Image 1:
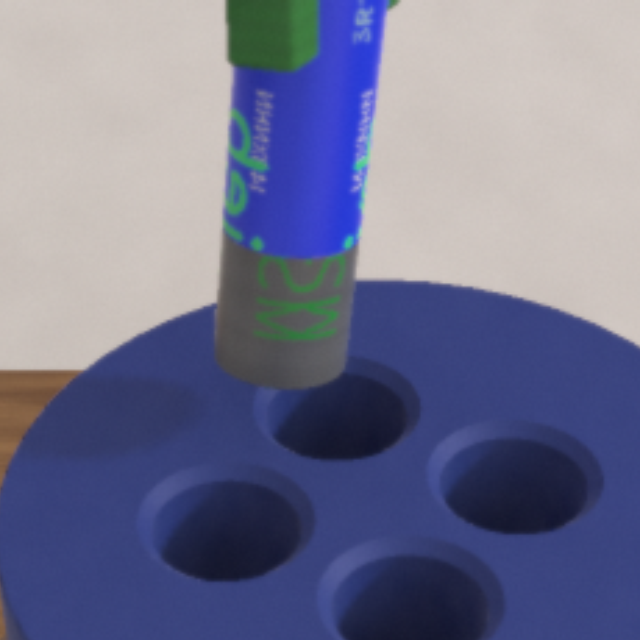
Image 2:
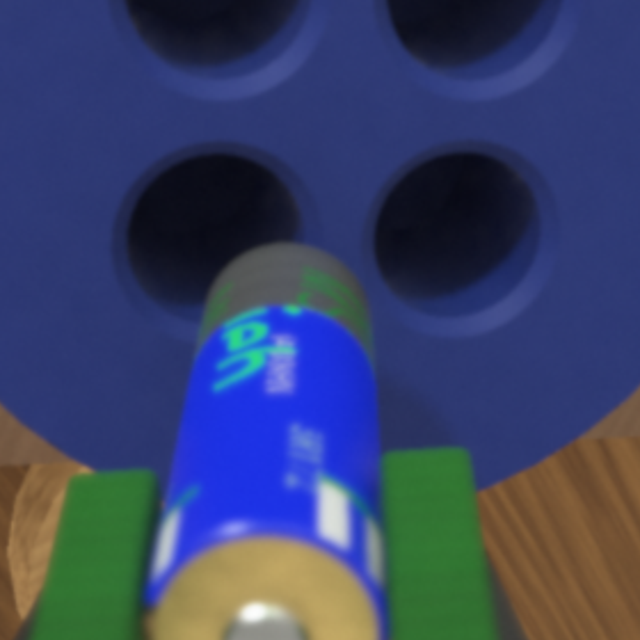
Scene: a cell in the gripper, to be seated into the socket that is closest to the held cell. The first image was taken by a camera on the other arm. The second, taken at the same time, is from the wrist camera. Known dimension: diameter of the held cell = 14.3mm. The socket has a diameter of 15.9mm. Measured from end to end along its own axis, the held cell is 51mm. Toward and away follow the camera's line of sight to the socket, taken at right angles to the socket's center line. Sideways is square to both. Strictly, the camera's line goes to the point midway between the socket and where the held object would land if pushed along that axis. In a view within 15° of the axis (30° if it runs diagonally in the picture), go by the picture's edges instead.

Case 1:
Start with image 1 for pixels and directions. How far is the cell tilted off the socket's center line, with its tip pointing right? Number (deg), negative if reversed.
-5
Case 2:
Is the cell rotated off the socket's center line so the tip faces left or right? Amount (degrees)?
5° left
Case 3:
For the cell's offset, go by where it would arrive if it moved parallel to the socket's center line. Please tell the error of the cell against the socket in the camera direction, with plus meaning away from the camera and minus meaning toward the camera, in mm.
-1.9 mm
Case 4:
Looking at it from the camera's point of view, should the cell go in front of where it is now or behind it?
behind
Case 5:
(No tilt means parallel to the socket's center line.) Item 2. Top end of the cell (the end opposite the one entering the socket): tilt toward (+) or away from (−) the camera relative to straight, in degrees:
-10°
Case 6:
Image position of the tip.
(279, 360)
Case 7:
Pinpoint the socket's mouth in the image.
(336, 406)
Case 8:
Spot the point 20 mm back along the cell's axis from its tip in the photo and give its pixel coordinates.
(295, 182)
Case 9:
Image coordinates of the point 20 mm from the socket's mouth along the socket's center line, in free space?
(339, 253)
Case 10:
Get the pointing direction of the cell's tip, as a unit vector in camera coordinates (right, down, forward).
[-0.06, 0.80, 0.60]
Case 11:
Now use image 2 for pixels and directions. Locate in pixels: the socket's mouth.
(218, 245)
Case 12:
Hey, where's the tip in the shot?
(287, 321)
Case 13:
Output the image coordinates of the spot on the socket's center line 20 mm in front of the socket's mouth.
(251, 325)
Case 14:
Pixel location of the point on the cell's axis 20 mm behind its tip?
(281, 418)
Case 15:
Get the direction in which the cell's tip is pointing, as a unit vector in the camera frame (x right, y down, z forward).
[-0.02, -0.42, 0.91]
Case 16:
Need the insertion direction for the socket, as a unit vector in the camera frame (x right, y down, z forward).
[-0.21, -0.41, 0.89]
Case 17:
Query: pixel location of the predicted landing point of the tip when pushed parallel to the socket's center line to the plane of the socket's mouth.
(273, 291)
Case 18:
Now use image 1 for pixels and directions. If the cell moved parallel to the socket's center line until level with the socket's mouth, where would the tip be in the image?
(279, 417)
